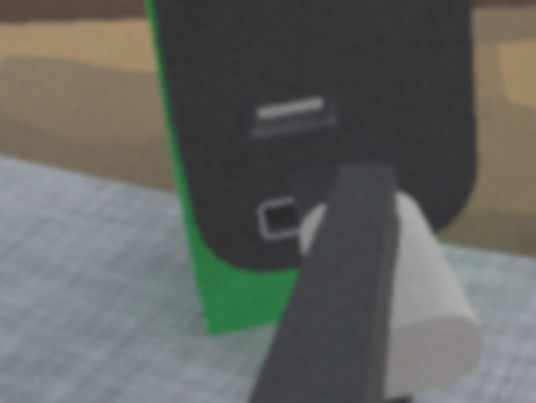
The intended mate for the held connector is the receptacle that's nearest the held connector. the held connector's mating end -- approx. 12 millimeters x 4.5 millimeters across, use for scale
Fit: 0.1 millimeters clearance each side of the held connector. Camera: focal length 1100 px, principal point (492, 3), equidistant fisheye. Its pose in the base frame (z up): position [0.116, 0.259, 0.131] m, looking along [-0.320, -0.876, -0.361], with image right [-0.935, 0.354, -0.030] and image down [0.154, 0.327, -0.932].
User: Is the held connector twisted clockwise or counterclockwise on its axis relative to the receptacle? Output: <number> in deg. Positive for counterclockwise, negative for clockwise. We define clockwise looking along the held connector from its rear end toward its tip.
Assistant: 0.3
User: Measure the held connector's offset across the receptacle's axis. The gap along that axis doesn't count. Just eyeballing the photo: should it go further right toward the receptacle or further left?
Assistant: It should go further left.
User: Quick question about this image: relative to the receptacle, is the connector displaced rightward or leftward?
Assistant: It's displaced rightward.
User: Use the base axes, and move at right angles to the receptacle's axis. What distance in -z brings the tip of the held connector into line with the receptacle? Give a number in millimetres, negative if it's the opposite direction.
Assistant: 4
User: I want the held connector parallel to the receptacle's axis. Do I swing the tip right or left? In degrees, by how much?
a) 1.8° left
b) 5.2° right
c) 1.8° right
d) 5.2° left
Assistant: a
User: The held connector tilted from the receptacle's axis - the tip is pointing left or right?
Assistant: right
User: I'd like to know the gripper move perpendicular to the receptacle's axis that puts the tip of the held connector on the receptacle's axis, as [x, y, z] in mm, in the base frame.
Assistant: [0.7, 0.0, -4.0]
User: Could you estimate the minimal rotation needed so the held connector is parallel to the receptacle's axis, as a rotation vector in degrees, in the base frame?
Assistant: [2, 0, 1]
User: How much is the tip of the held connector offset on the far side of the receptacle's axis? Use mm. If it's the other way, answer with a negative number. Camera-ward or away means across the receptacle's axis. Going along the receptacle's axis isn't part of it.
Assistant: -4
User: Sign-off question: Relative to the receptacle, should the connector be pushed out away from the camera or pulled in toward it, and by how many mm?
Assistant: Out away from the camera, 4 mm
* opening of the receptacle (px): (292, 115)
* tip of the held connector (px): (337, 178)
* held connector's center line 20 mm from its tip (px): (376, 268)
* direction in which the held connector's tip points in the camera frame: [-0.33, -0.36, 0.87]
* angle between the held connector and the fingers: 19.8°
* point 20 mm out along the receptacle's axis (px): (321, 179)
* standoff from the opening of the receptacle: 27 mm
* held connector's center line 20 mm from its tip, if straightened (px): (380, 263)
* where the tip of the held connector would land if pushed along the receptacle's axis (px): (294, 90)
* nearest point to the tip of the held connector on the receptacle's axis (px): (334, 206)
